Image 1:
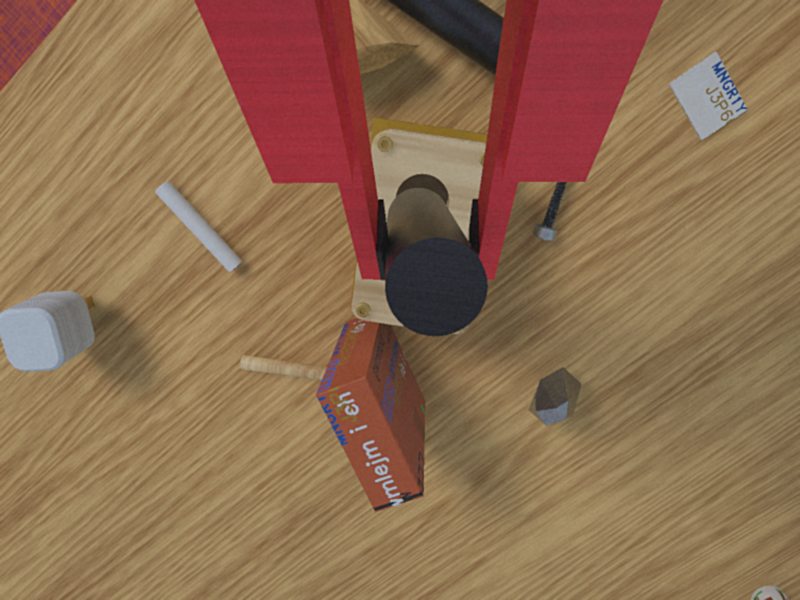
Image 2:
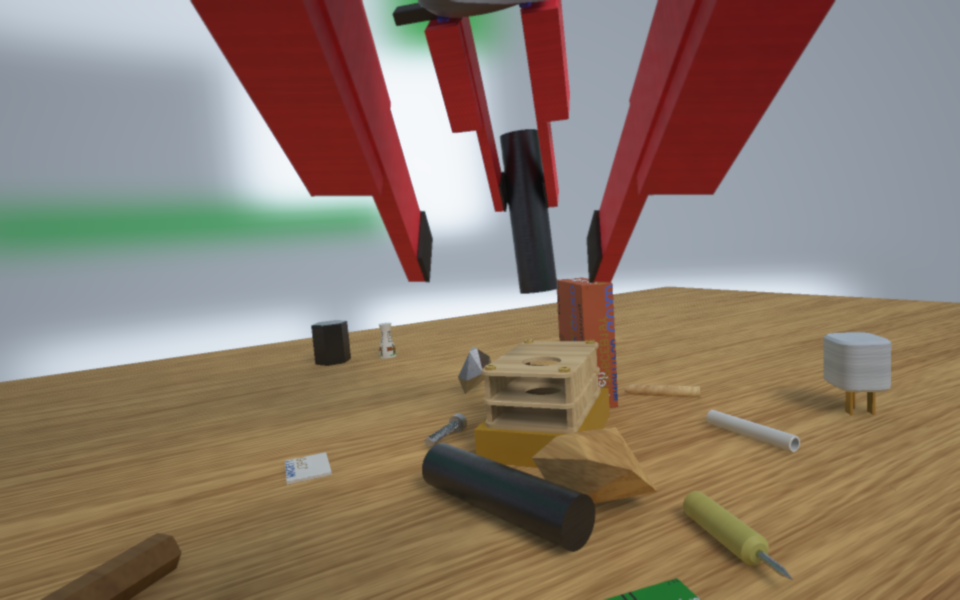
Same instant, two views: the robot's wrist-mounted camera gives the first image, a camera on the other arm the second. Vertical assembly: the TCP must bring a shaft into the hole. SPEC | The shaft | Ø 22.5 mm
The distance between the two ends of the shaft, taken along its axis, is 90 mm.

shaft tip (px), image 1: (418, 219)
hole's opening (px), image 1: (422, 201)
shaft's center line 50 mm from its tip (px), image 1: (425, 248)
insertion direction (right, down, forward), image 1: [0.05, -0.30, 0.95]
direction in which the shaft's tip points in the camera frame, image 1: [-0.02, -0.30, 0.95]
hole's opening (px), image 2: (541, 361)
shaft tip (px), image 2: (538, 290)
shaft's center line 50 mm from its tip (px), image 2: (527, 205)
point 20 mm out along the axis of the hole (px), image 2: (539, 327)
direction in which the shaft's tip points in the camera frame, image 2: [0.14, 0.99, 0.10]
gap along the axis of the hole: 42 mm
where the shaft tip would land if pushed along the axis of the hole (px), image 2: (543, 360)
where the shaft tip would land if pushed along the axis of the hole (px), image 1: (420, 202)
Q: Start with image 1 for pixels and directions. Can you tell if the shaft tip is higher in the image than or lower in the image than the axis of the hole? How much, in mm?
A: 0 mm
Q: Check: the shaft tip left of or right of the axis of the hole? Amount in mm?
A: left, 1 mm
